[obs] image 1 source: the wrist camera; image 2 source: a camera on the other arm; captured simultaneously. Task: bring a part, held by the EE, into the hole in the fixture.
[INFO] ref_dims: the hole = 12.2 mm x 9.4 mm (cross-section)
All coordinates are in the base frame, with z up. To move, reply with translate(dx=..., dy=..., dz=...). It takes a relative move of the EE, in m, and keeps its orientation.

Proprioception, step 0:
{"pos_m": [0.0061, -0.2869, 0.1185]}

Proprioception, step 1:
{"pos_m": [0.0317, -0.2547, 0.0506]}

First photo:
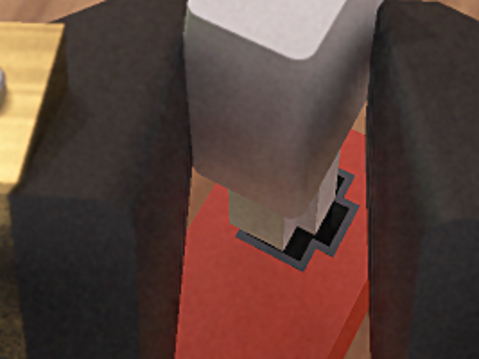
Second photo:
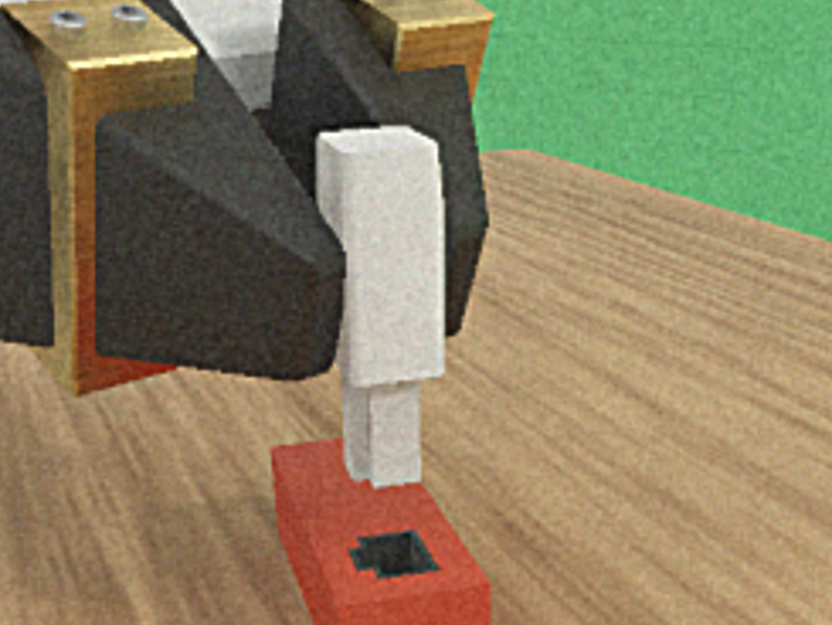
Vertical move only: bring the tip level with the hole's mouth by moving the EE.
translate(dx=0.0000, dy=0.0000, dz=-0.0110)
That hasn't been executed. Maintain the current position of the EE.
translate(dx=0.0000, dy=0.0000, dz=0.0000)
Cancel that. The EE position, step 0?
[0.0061, -0.2869, 0.1185]
